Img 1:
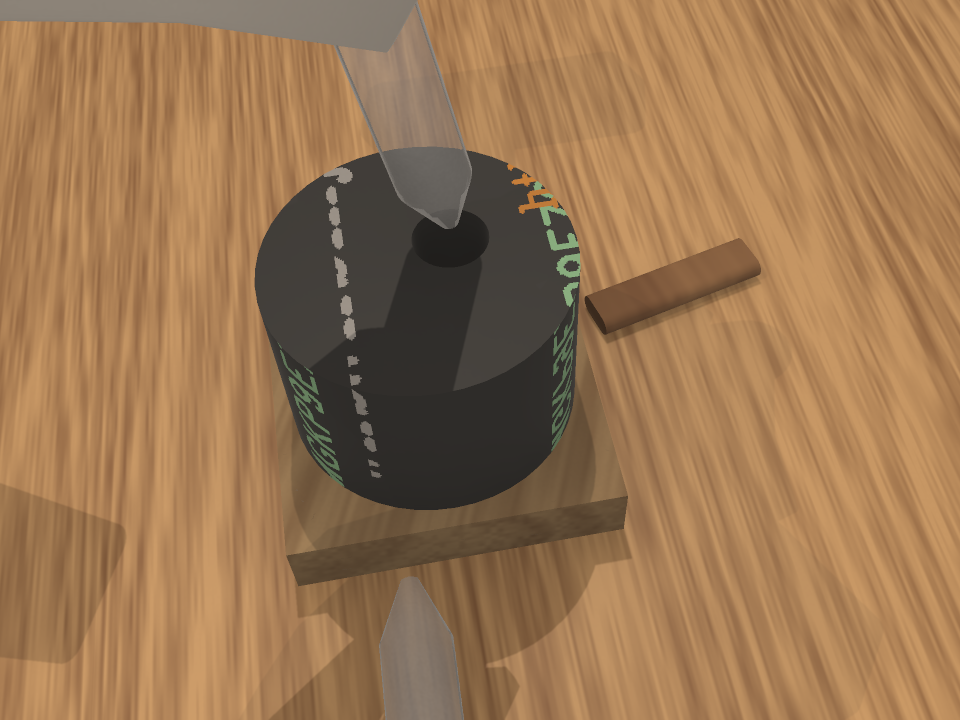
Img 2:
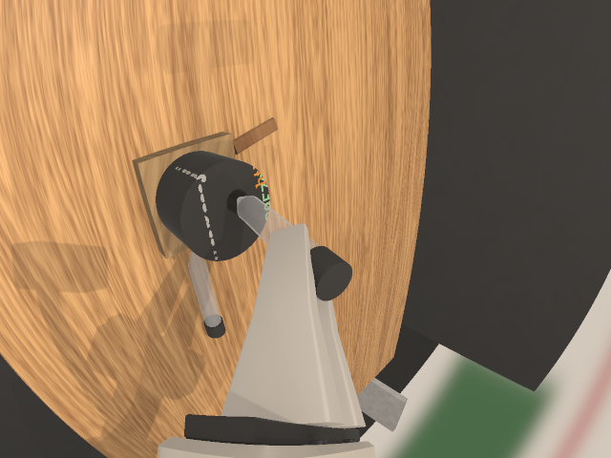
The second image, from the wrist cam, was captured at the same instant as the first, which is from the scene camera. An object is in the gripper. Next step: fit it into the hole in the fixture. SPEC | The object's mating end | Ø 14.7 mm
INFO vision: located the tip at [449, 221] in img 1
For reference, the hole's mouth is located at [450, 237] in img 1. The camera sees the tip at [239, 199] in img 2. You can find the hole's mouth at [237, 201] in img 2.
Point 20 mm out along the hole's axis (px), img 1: [443, 163]
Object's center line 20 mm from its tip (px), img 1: [423, 153]
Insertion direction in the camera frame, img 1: [0.04, 0.58, 0.81]
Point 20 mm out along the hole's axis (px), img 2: [257, 210]
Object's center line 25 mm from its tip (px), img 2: [258, 216]
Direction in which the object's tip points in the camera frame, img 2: [-0.56, -0.42, 0.71]
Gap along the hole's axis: 2.7 mm
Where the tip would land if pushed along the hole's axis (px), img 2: [237, 198]
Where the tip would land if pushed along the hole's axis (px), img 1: [450, 230]
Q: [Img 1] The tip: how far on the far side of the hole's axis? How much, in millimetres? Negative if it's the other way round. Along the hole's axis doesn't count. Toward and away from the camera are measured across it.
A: 1.8
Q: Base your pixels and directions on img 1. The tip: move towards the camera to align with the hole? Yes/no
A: Yes
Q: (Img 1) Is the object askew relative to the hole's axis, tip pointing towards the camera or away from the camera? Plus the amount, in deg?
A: 3° away
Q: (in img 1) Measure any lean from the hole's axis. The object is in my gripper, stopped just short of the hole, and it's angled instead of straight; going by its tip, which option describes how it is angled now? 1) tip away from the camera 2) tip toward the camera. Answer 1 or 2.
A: 1
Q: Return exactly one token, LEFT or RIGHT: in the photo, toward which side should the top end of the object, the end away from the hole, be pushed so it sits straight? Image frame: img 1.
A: RIGHT
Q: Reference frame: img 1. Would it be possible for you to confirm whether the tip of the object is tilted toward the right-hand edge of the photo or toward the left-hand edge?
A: It is tilted toward the right-hand edge.
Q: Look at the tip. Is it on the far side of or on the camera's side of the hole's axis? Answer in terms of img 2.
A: Camera's side
